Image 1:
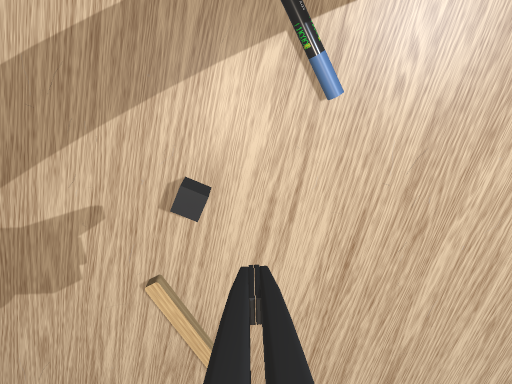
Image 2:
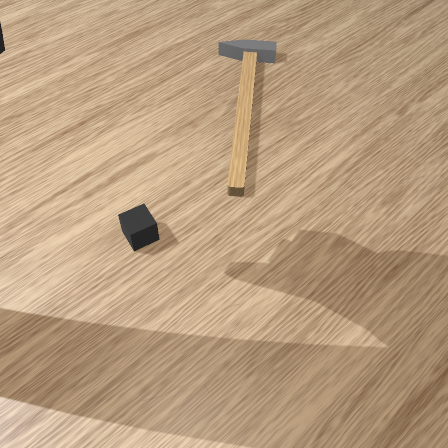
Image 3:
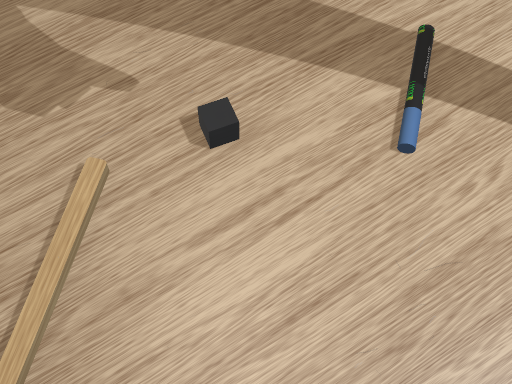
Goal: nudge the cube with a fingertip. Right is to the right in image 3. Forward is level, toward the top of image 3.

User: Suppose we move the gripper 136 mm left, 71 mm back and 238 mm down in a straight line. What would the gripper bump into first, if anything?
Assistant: The table
